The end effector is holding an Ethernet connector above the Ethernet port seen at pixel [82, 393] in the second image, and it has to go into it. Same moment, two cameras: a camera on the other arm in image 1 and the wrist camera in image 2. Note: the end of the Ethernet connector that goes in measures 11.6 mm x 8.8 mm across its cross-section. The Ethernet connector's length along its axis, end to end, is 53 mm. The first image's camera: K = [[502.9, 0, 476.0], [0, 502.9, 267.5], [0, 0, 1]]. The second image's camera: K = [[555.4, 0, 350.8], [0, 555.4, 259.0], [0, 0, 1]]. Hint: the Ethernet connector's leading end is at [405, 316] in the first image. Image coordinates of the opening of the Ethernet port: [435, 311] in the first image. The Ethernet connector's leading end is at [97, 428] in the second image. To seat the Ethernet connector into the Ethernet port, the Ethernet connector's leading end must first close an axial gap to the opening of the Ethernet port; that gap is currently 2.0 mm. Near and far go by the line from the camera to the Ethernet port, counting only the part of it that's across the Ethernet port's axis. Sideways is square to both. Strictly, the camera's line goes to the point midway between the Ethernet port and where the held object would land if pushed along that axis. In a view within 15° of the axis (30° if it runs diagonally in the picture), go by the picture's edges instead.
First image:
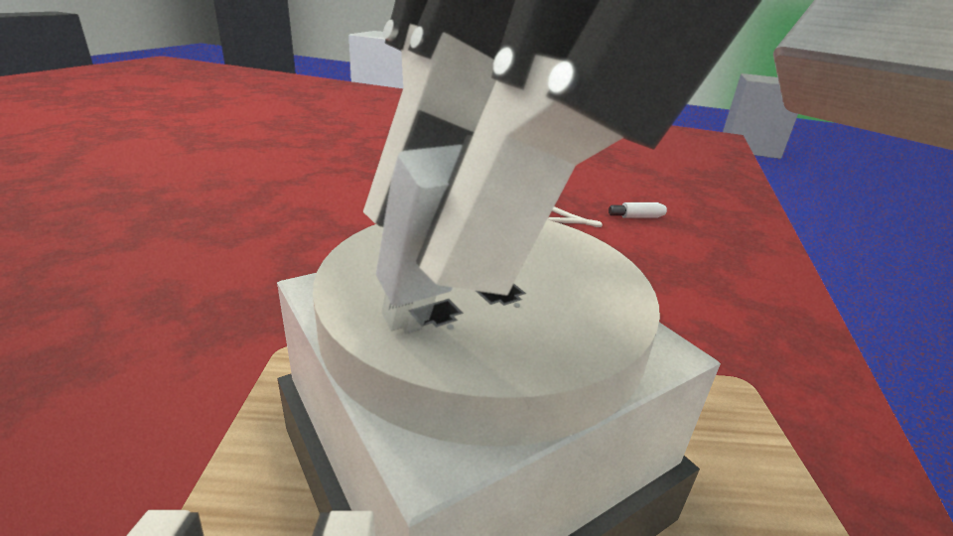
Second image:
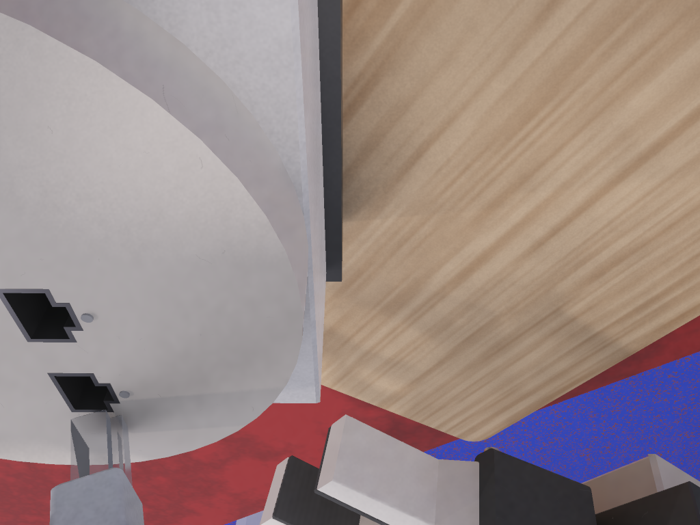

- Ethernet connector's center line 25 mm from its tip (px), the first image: [420, 256]
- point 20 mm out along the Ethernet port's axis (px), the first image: [437, 251]
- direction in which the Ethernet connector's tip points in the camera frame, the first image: [-0.25, 0.66, 0.71]
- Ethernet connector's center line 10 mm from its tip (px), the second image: [98, 471]
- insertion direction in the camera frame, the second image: [0.00, -0.69, 0.73]
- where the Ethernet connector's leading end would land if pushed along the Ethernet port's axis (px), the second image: [100, 419]
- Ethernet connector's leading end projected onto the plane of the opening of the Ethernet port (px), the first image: [405, 322]
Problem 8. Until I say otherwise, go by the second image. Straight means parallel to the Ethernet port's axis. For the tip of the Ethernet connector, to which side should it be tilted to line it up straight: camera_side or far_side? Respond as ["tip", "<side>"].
["tip", "camera_side"]
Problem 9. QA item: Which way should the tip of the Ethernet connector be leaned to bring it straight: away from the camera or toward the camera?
The tip should be leaned 10° toward the camera.
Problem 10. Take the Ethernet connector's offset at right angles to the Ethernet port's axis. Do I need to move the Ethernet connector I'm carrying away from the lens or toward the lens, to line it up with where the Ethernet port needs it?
I need to move it toward the lens.
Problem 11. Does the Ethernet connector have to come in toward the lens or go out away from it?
in
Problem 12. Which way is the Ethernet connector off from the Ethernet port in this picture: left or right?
right
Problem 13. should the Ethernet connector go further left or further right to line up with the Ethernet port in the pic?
further left
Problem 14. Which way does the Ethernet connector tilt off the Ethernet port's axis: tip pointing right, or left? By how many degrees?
17° left
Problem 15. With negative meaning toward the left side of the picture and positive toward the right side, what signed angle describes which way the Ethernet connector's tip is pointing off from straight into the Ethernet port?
-17°
